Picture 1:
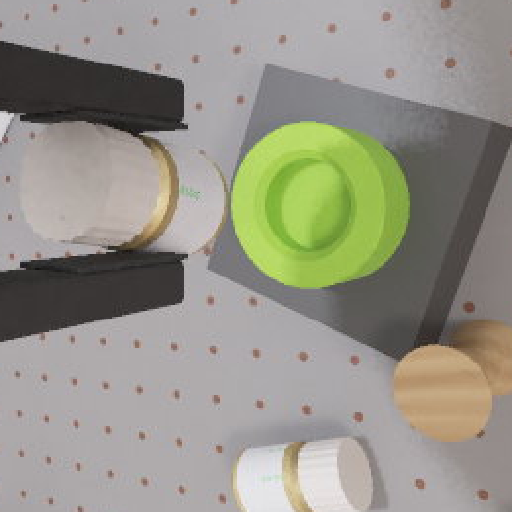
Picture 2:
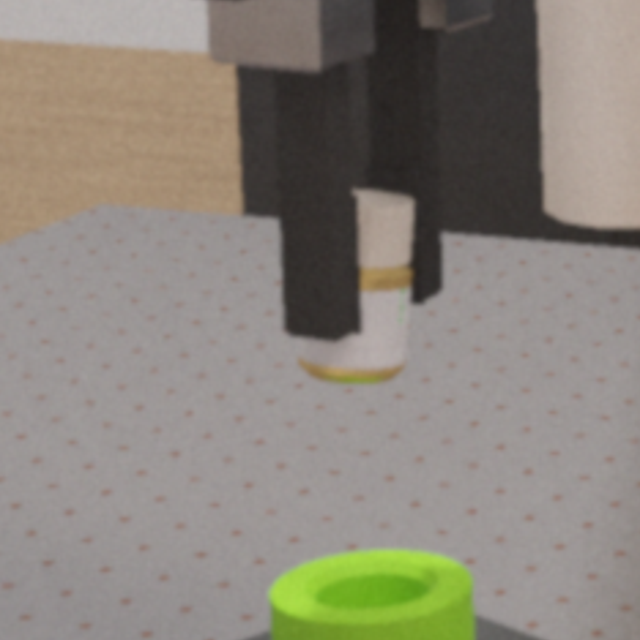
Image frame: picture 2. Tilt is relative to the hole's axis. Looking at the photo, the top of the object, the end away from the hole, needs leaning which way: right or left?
left
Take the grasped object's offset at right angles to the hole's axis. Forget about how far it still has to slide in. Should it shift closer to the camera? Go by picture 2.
Yes
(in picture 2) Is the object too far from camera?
Yes
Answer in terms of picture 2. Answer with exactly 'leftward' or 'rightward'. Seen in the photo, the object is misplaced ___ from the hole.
leftward
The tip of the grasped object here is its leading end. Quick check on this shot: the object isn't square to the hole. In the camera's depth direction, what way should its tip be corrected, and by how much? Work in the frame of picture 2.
Away from the camera, 4°
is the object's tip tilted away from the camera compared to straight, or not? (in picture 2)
no
